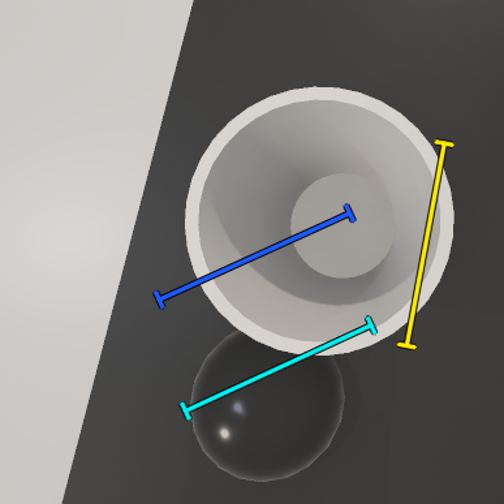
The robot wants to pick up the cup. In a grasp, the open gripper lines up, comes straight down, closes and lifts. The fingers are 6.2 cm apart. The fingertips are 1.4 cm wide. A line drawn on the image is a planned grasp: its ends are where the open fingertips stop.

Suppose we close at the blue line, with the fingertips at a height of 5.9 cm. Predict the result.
It's held firmly, and lifts cleanly.
